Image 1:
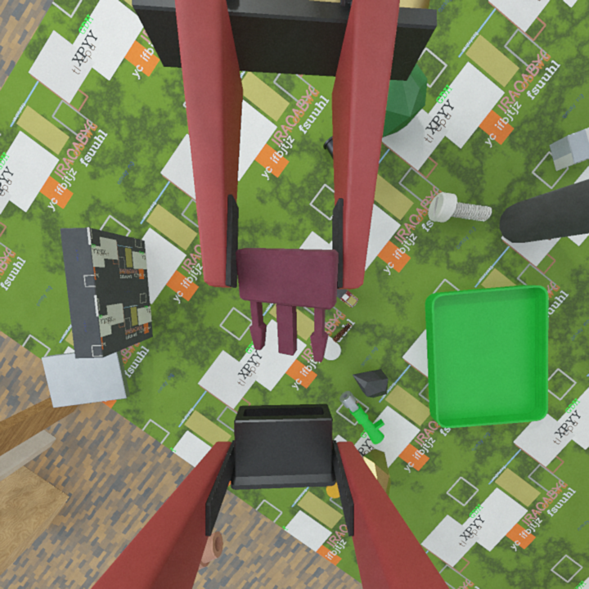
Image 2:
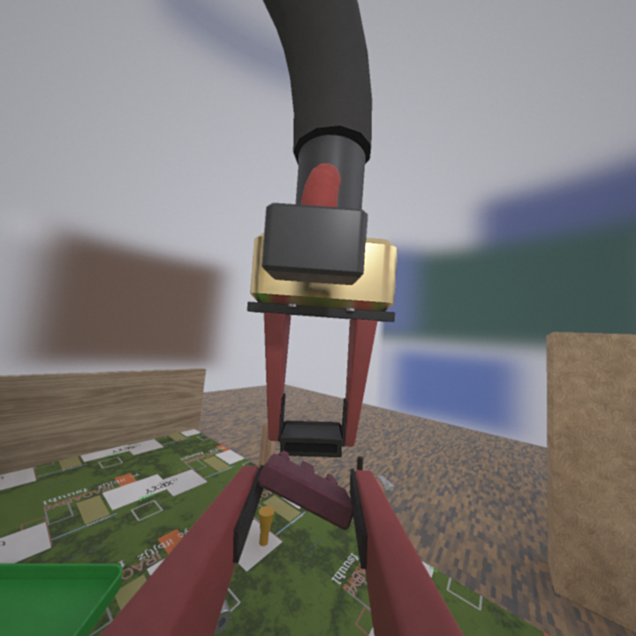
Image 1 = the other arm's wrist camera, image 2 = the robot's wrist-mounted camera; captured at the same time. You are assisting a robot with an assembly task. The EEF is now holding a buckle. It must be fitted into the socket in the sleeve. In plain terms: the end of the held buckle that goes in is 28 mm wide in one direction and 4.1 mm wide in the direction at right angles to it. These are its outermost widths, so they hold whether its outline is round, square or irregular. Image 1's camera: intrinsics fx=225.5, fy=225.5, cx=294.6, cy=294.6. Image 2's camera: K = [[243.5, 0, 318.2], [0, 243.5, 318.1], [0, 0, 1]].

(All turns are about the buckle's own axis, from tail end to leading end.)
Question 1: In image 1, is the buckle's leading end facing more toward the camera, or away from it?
Away

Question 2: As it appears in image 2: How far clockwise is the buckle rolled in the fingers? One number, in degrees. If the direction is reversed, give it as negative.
22

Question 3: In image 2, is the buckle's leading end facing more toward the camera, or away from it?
Away
